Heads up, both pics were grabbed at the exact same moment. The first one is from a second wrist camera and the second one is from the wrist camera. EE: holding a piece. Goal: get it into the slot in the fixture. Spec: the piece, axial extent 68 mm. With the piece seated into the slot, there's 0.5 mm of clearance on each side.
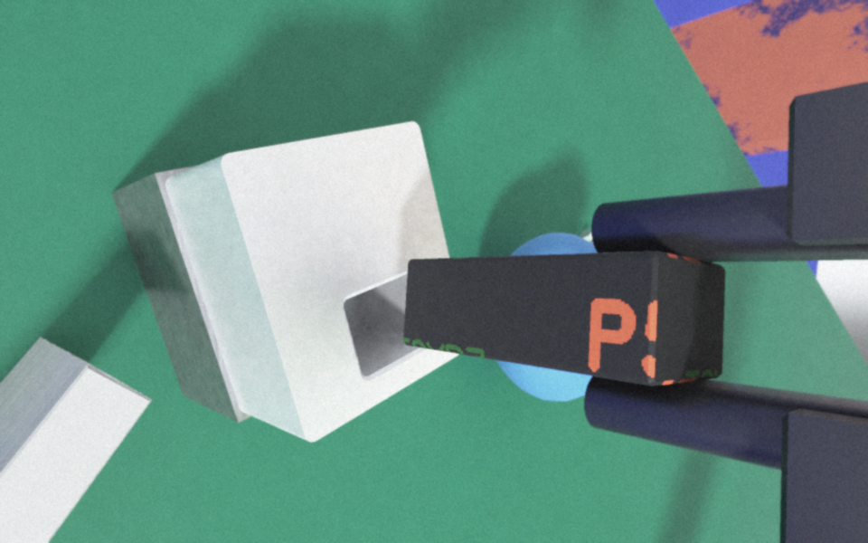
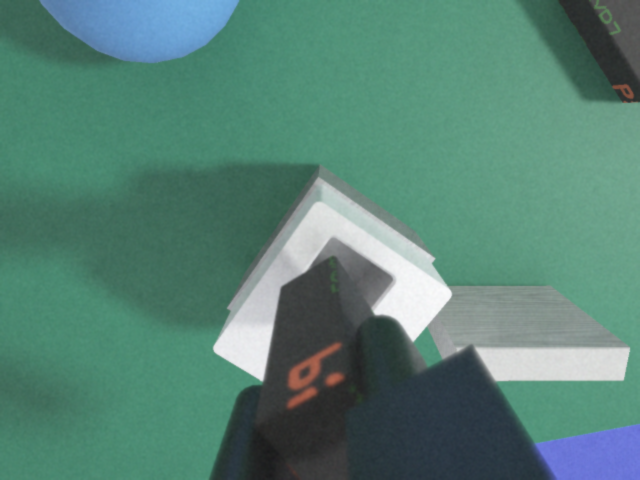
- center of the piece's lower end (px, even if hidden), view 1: (445, 304)
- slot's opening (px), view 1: (394, 321)
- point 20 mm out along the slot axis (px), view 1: (441, 326)
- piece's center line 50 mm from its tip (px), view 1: (605, 314)
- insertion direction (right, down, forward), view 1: [-0.68, 0.00, 0.73]
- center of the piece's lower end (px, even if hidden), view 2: (329, 302)
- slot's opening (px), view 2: (346, 281)
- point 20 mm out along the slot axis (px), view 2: (348, 302)
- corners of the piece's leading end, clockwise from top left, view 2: (281, 287), (333, 256), (375, 317), (324, 346)
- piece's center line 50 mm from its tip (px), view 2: (334, 393)
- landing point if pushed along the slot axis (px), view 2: (328, 283)
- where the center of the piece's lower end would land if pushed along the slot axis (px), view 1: (403, 301)
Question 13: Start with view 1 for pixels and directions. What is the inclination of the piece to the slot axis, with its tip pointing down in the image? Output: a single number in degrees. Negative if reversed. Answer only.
0
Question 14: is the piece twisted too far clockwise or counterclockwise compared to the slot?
clockwise
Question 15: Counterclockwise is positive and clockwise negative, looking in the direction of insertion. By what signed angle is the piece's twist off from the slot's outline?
-22°
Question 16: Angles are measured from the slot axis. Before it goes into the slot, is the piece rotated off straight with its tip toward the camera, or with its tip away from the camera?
It's rotated with its tip away from the camera.
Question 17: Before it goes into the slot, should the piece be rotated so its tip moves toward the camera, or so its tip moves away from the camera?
It should be rotated so its tip moves toward the camera.
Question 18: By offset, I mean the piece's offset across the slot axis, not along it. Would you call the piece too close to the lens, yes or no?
No
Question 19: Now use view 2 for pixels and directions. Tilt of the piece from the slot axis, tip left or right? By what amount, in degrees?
left, 1°
